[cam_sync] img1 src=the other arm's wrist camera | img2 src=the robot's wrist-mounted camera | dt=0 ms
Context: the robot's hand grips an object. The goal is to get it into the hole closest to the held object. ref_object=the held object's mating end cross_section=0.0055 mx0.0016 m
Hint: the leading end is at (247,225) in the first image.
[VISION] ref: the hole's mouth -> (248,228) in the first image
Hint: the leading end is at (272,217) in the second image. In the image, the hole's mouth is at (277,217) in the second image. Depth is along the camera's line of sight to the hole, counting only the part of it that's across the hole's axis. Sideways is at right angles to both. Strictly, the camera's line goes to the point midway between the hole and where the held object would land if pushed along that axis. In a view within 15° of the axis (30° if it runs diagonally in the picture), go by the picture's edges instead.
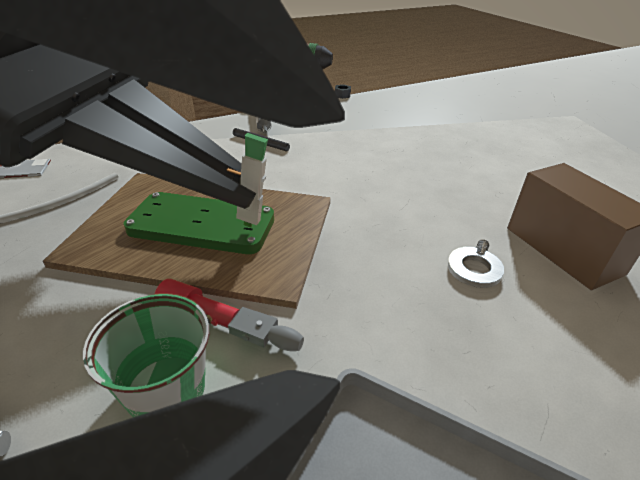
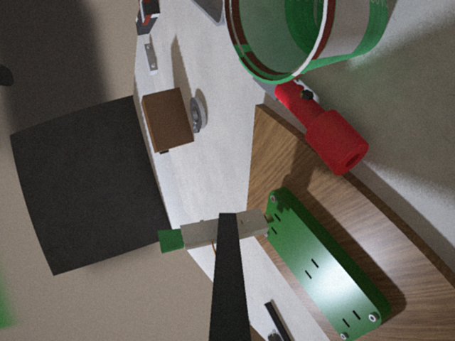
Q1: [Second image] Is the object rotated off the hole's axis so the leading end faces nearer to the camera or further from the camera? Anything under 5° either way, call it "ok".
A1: ok
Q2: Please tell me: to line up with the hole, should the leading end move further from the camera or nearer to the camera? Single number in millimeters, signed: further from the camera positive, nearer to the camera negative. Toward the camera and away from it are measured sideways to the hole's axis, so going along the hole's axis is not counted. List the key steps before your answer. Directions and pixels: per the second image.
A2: The second image: leading end at (272,217), hole at (277,217)
The first image: leading end at (247,225), hole at (248,228)
Let g be the gap along the axis, d the offset away from the second image's camera, and s the offset downward in the second image
s ≈ -1.1 mm
In the second image it looks 2.8 mm out along the axis: 0.89 g + 0.46 d = 2.8
In the first image it looks -0.1 mm across the axis (right is positive): 0.79 d - 0.61 s = -0.1
Solving: g = 3.7 mm, d = -1.0 mm
So: 1.0
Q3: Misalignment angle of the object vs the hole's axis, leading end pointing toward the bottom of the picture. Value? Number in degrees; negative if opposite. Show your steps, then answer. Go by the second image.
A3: Leading end at (272,217)
50 mm back along its center line: (188,236)
If it were straight, that would be at (193,251)
The difference has a component of 15.3 px toward the top of the picture
At about 1.86 px/mm, that's 15.3 / 1.86 = 8.2 mm
Its back end leans asin(8.2 / 50) = 9° that way, so its leading end points toward the bottom of the picture
So: 9
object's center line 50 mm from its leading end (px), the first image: (254,161)
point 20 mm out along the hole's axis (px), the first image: (245,203)
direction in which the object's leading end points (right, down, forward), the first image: [-0.18, 0.73, 0.66]
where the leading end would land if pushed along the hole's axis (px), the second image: (277,215)
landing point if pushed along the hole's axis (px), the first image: (248,230)
